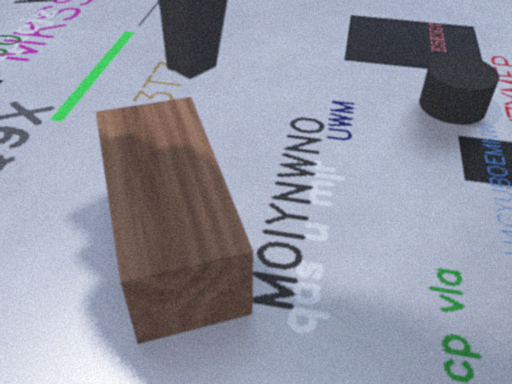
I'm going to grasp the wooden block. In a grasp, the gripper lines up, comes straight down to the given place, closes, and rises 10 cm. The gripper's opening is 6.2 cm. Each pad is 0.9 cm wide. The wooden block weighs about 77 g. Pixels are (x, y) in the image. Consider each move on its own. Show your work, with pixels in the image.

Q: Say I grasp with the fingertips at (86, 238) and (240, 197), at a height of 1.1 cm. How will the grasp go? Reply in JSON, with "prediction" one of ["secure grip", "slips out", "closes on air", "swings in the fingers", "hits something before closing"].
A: Way in: clear.
The fingers overlap it by 2.4 cm from their tips.
Width at the pads: 4.0 cm
Once gripped, the pads press on it about 5° from head-on.
Weight: about 77 g
Center of mass: (167, 205), 0.1 cm horizontally from the middle of where it's gripped
The pads can hold that.
Answer: {"prediction": "secure grip"}

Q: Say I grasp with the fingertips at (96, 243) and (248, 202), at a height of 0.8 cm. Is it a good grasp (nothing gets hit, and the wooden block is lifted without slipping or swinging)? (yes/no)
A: Way in: clear.
The fingers overlap it by 2.7 cm from their tips.
Width at the pads: 4.0 cm
Once gripped, the pads press on it head-on.
Weight: about 77 g
Center of mass: (167, 205), 0.1 cm horizontally from the middle of where it's gripped
The pads can hold that.
Answer: yes

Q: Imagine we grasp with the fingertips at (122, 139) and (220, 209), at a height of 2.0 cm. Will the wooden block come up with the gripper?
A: Way in: a finger hits the wooden block at (118, 109).
Answer: No.

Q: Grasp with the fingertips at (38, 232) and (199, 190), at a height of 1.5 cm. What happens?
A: Way in: a finger hits the wooden block at (203, 160).
Answer: A finger hits the wooden block on the way in.

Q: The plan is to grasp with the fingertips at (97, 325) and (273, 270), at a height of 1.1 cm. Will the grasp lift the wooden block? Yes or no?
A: Way in: clear.
The fingers overlap it by 2.3 cm from their tips.
Width at the pads: 4.0 cm
Once gripped, the pads press on it about 5° from head-on.
Weight: about 77 g
Center of mass: (167, 205), 4.0 cm horizontally from the middle of where it's gripped
The pads can hold that.
Answer: Yes
